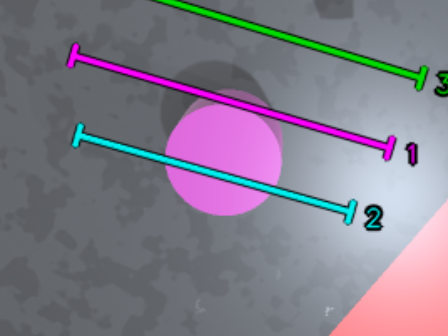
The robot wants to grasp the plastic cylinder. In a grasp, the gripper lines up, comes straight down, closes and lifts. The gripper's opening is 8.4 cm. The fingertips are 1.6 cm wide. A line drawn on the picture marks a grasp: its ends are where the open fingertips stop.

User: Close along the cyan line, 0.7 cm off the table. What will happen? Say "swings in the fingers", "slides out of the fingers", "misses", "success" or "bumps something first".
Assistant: success
